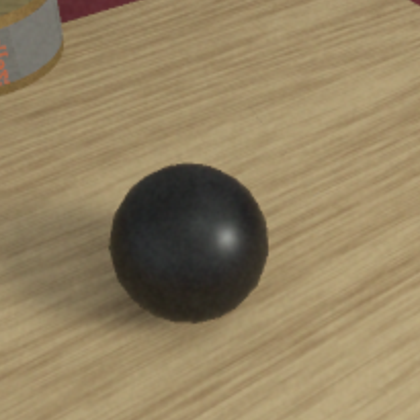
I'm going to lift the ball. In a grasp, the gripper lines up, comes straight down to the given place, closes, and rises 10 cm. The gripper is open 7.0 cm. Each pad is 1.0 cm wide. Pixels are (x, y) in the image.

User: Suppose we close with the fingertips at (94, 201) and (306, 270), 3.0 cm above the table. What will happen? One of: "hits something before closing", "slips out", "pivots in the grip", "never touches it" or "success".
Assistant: success
